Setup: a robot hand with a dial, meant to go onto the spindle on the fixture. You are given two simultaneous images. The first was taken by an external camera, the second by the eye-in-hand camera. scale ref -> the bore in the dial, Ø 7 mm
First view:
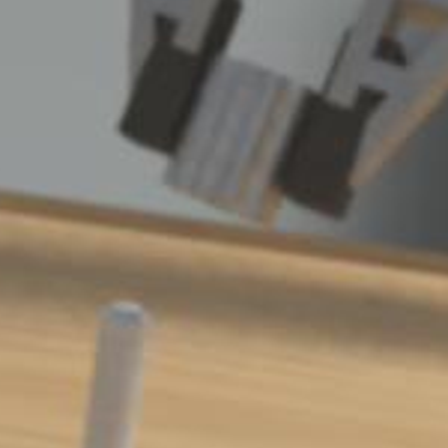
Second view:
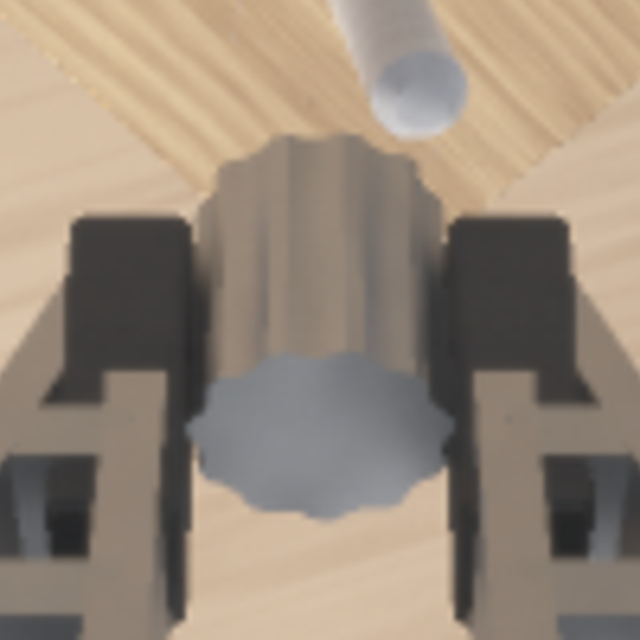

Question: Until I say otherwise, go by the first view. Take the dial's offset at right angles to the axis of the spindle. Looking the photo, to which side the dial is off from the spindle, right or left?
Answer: Right
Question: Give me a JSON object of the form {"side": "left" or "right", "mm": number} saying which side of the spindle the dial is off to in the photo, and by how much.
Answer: {"side": "right", "mm": 9.2}
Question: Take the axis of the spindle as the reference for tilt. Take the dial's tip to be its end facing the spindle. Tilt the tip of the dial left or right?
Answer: Right
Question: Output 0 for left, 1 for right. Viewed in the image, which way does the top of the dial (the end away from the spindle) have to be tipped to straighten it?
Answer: 0
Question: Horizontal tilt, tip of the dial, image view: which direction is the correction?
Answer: Right
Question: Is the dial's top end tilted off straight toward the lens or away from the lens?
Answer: Away from the lens, 11 degrees.
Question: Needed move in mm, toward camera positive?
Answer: -3.7 mm
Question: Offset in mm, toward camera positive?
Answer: 3.7 mm
